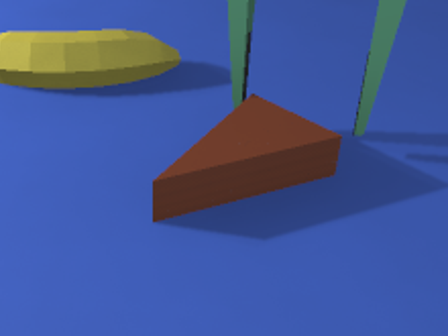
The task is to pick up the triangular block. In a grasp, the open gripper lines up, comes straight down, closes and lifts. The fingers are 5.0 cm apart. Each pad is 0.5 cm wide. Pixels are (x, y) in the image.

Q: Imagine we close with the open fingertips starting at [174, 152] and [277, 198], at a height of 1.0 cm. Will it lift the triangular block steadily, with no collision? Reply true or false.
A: true
